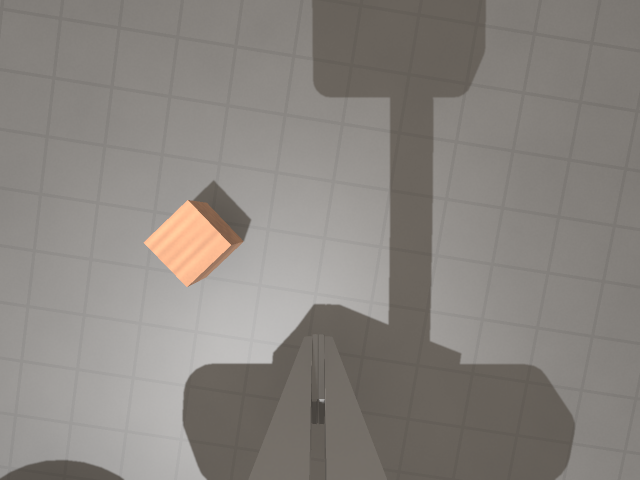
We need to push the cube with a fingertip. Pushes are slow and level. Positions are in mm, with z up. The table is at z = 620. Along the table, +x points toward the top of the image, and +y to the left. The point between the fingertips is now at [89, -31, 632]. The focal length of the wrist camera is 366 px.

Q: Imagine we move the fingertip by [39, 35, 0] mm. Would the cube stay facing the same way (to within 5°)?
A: No

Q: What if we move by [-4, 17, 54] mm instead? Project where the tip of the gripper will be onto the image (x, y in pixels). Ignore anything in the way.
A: [239, 454]

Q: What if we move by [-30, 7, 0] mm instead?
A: [298, 428]

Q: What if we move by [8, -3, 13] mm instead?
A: [328, 337]

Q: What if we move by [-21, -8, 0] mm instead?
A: [341, 403]
